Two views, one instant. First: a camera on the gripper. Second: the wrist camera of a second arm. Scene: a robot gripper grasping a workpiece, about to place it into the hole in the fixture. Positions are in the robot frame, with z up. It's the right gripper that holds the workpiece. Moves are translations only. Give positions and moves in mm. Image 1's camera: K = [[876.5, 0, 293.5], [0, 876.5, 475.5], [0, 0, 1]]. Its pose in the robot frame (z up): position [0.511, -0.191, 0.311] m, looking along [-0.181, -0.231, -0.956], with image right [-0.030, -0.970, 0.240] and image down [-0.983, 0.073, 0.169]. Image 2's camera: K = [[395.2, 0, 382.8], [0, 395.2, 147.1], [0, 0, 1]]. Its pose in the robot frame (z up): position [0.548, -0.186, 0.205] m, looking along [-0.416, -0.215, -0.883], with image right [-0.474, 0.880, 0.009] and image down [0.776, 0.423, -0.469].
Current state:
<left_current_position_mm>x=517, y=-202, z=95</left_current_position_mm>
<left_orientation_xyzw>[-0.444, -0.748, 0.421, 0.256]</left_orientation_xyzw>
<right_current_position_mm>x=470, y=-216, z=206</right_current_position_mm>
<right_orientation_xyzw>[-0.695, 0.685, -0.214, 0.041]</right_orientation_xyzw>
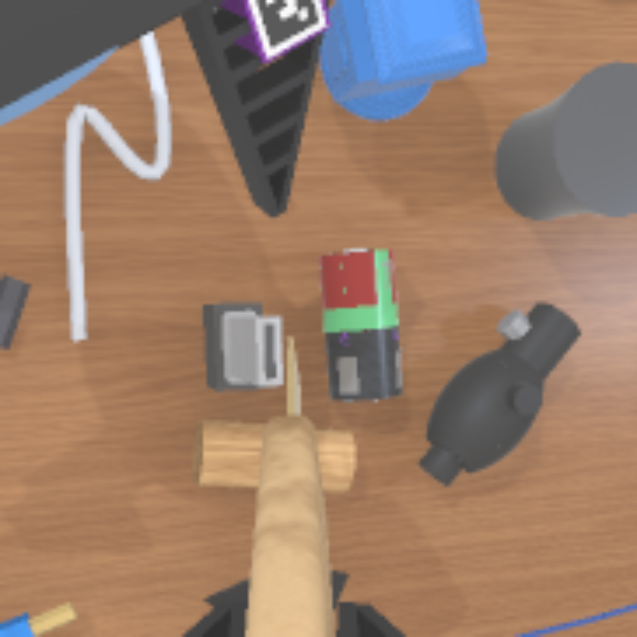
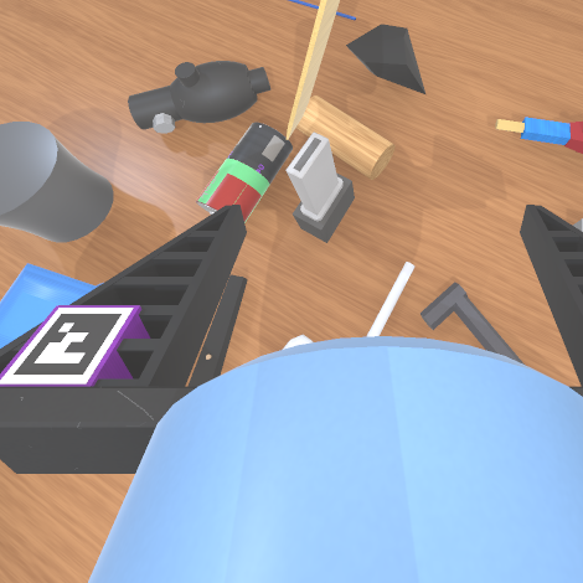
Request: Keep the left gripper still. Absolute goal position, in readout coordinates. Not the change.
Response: x=517, y=-202, z=95
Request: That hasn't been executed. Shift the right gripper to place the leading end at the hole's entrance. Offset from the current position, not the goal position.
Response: x=1, y=3, z=-15
